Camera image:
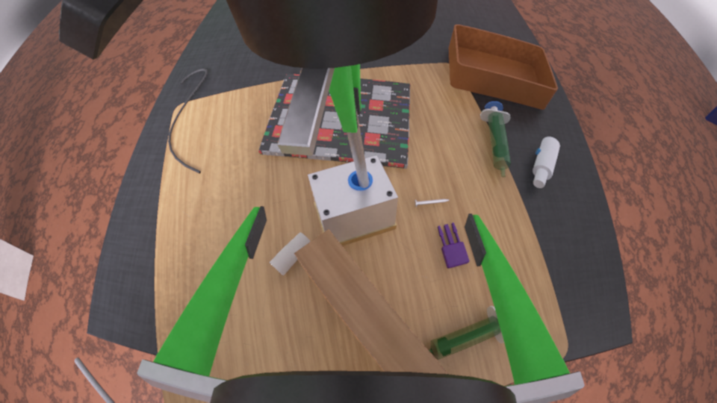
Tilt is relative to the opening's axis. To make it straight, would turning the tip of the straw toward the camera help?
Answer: Yes

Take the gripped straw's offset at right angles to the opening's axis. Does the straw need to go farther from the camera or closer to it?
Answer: Farther from the camera, by 5.4 mm.

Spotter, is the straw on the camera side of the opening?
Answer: Yes

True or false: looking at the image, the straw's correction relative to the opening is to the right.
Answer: False

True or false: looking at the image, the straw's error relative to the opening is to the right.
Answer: True

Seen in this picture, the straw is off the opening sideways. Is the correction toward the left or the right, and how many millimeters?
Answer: Toward the left, 3.2 mm

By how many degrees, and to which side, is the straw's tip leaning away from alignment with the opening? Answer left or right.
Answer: 4 degrees, right
